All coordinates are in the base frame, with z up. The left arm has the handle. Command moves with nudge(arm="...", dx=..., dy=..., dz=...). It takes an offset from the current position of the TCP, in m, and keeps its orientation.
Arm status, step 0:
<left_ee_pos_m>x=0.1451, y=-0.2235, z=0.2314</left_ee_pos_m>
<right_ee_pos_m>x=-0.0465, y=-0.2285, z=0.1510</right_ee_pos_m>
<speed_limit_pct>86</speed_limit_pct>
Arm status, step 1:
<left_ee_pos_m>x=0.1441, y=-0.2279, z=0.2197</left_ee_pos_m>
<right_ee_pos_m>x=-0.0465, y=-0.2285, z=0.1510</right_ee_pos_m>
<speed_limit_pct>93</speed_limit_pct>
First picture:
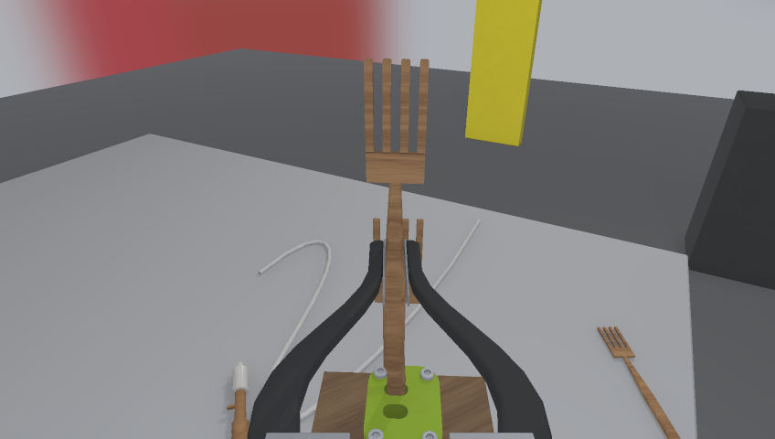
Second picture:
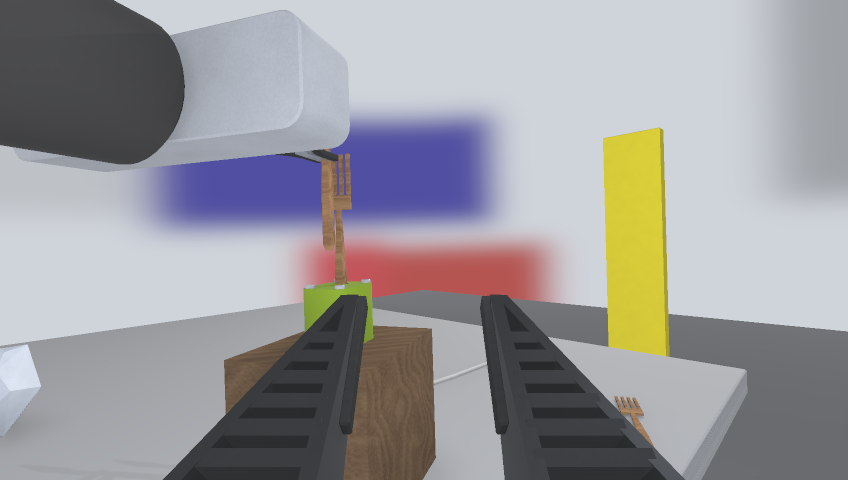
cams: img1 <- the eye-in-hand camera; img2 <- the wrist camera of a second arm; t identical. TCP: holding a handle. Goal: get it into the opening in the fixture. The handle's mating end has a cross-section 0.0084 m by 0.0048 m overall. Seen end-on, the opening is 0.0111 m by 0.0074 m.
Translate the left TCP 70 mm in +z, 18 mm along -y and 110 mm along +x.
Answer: nudge(arm="left", dx=0.1100, dy=-0.0180, dz=0.0700)
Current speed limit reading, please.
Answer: 93%
